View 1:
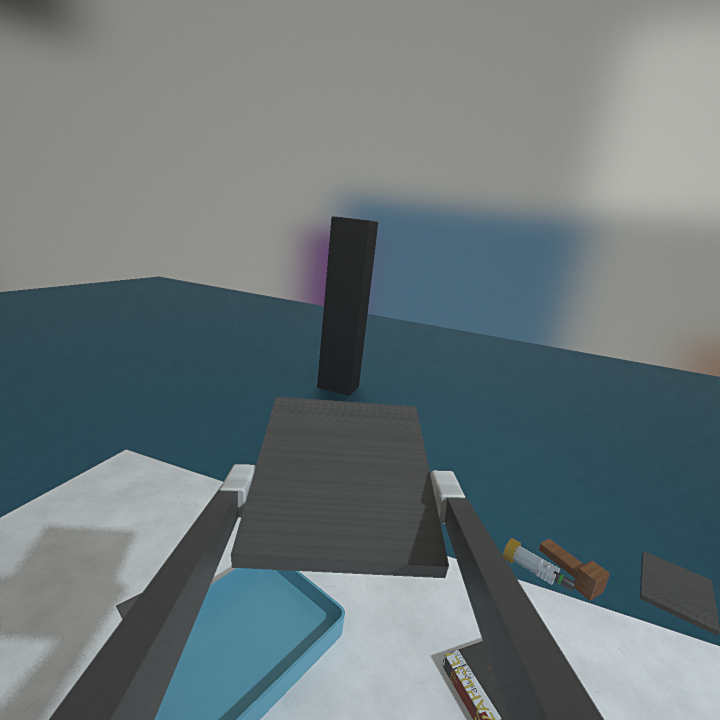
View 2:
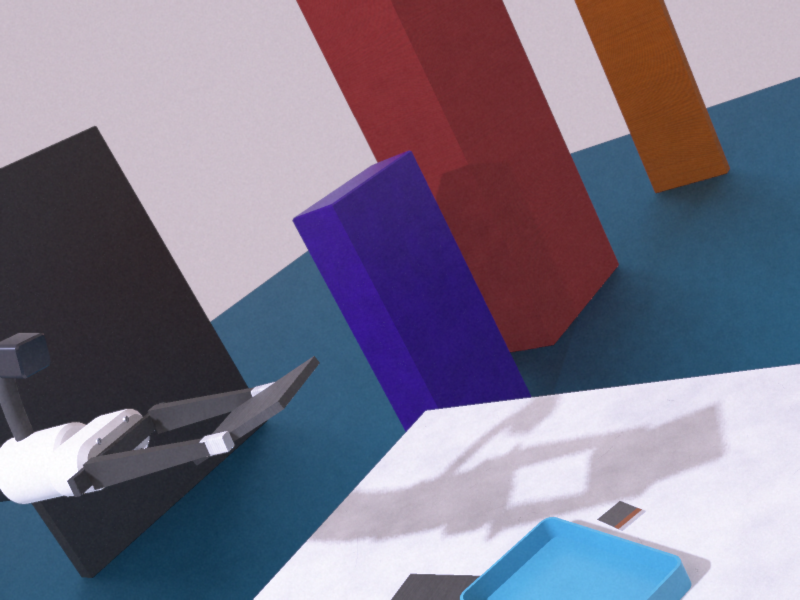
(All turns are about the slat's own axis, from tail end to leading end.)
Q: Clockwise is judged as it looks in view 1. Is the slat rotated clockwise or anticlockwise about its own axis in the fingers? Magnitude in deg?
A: 3° clockwise
